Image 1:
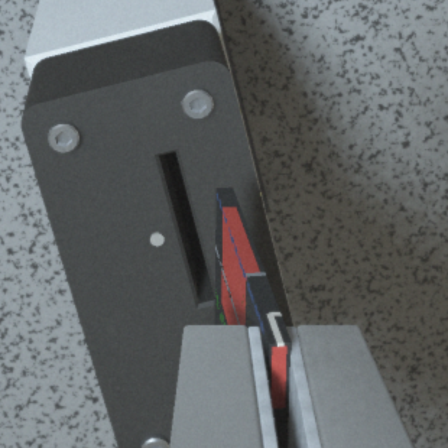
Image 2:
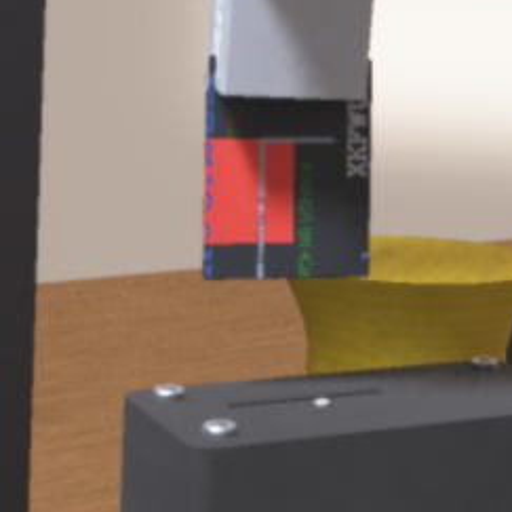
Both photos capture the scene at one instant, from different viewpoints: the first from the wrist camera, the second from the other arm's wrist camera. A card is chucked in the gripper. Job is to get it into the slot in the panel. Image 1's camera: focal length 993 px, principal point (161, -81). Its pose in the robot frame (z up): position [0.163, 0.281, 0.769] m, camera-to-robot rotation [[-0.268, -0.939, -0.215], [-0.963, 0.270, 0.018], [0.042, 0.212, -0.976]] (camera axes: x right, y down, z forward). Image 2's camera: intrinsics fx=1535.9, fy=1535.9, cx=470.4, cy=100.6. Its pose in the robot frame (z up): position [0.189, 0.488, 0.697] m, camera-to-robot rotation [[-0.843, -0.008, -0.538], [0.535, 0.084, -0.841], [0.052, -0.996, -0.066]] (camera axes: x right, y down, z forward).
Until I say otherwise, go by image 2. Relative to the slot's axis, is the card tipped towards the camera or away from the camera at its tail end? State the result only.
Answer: Away
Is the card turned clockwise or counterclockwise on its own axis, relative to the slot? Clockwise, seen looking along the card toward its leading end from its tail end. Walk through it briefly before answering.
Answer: Across its leading end, its midline runs from (203, 279) to (367, 276)
Matched to the slot, that would run from (208, 281) to (360, 273)
So it's rolled about 14° clockwise
Answer: Clockwise
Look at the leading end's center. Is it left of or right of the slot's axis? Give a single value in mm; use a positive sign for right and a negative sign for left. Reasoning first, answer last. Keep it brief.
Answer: Leading end at (286, 277), slot at (308, 396)
Gap along the axis ≈ 16.6 mm
Pushed straight in, it lands at (281, 390)
Its miss has a component of 26.9 px left
Scale that way ≈ 6.94 px/mm
Offset = 26.9 / 6.94 = 3.9 mm
Answer: -3.9
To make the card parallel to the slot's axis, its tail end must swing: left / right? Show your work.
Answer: Leading end at (286, 277)
20 mm back along its center line: (289, 139)
If it were straight, that would be at (292, 140)
The difference has a component of 3.8 px left
At about 6.97 px/mm, that's 3.8 / 6.97 = 0.5 mm
Its tail end leans asin(0.5 / 20) = 1° that way, so its leading end points right
Answer: Right
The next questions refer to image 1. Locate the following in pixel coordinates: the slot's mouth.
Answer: (187, 230)
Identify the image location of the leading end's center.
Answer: (223, 274)
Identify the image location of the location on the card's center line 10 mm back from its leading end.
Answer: (237, 320)
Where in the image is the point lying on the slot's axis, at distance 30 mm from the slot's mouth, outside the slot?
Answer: (205, 366)
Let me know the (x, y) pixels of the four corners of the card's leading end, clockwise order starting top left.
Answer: (215, 187), (232, 186), (230, 358), (214, 359)
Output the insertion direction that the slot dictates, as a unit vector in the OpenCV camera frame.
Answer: [-0.04, -0.21, 0.98]
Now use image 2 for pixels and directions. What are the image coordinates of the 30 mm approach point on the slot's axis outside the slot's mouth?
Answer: (317, 189)
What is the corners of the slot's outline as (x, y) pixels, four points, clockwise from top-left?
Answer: (225, 401), (379, 386), (387, 390), (232, 406)
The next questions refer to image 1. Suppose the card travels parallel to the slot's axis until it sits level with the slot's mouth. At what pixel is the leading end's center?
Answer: (211, 209)
